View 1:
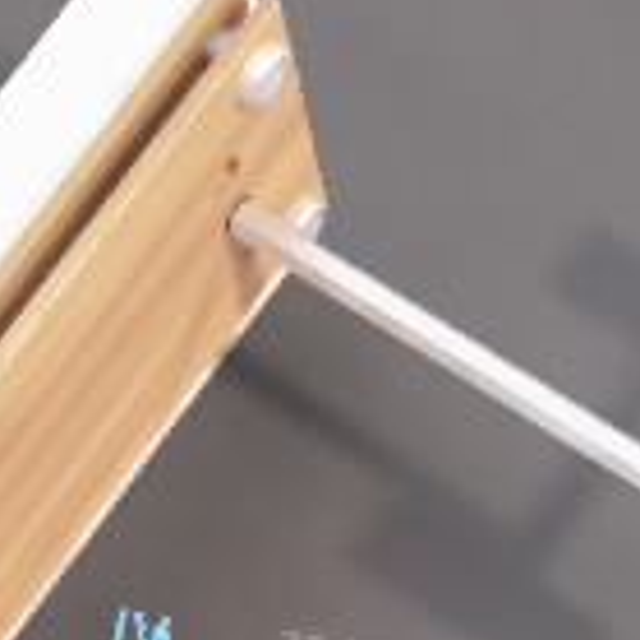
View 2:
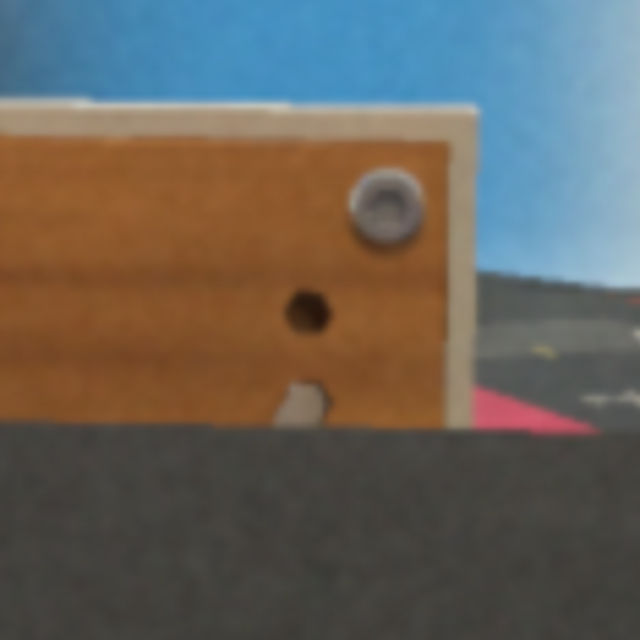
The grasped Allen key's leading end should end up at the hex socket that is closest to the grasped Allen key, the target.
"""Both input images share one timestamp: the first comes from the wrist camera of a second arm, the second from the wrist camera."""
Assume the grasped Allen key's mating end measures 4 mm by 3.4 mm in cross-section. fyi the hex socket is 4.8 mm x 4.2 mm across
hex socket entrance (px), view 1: (237, 213)
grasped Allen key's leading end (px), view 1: (238, 216)
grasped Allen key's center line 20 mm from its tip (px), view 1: (395, 313)
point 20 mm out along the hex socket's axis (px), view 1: (396, 315)
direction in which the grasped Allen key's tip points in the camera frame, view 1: [-0.82, -0.54, 0.18]
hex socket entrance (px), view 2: (307, 403)
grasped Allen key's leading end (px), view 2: (304, 402)
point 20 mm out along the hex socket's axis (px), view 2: (296, 443)
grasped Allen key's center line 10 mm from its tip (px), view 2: (299, 415)
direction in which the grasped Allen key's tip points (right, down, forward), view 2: [0.00, -0.14, 0.99]
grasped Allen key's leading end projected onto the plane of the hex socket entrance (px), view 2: (304, 401)
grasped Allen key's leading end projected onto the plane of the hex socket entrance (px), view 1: (236, 214)

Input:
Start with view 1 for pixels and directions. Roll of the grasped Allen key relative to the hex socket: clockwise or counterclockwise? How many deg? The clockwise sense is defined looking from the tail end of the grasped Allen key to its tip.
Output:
Hard to tell from this view: somewhere between 17° clockwise and 13° counterclockwise. I'd look again from closer, or from another side.

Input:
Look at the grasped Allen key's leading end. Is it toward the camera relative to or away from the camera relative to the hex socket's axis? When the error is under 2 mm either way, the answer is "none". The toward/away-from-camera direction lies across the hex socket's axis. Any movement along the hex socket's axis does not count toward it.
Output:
none

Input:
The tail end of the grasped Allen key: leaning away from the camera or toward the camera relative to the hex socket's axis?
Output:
toward

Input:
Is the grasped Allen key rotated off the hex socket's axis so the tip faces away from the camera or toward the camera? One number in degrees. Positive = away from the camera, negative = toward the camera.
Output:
3
